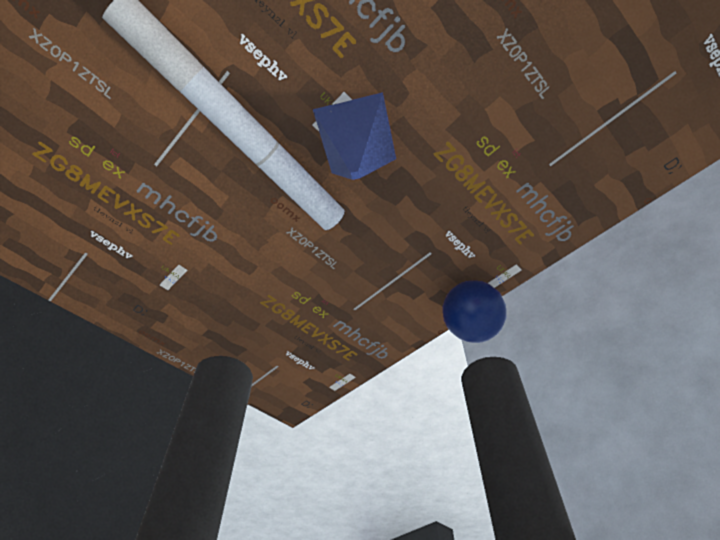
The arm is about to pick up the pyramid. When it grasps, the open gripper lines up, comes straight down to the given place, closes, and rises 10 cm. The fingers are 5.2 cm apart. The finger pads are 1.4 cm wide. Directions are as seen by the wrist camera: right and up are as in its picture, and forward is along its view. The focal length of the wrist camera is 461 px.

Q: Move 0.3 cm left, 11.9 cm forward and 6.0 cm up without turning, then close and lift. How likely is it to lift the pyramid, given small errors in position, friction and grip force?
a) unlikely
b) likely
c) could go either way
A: a

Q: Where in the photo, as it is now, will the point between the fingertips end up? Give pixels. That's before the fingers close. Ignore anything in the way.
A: (353, 202)
